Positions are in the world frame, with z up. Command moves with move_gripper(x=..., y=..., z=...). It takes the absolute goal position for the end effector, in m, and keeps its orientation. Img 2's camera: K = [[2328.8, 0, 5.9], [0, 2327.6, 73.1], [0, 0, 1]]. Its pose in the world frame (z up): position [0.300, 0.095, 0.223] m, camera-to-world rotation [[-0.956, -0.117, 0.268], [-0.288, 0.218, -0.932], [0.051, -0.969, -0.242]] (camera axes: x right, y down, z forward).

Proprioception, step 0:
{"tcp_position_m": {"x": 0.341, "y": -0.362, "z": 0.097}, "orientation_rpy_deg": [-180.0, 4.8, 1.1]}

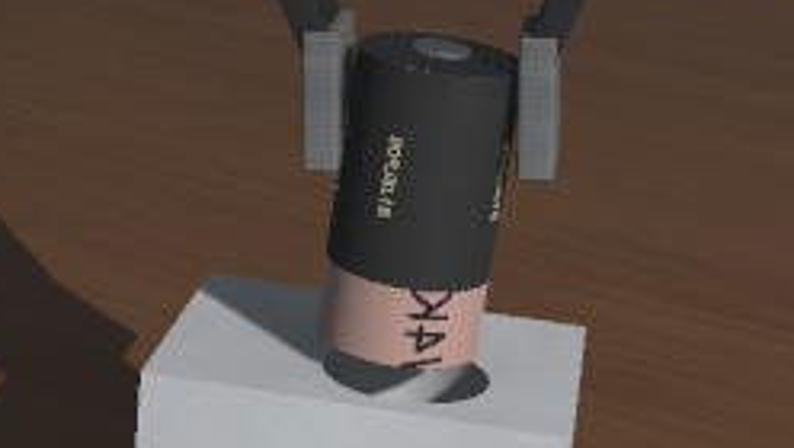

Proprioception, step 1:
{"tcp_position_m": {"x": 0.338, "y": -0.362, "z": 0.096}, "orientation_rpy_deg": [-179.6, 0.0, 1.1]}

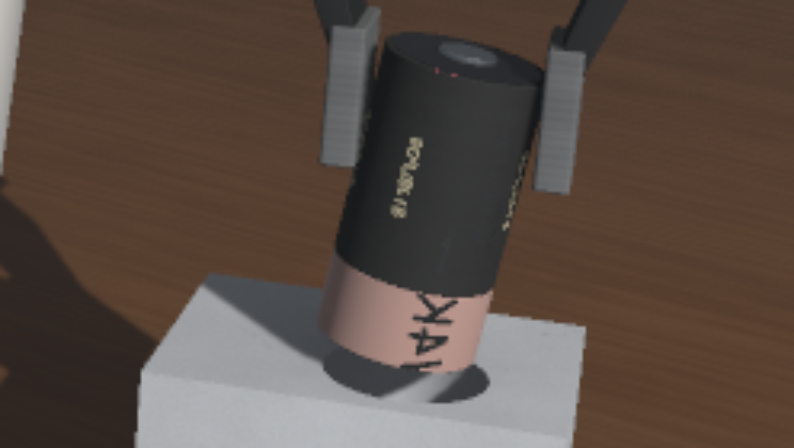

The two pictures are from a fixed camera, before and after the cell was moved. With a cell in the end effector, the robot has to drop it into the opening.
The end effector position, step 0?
{"x": 0.341, "y": -0.362, "z": 0.097}
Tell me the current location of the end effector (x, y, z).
{"x": 0.338, "y": -0.362, "z": 0.096}
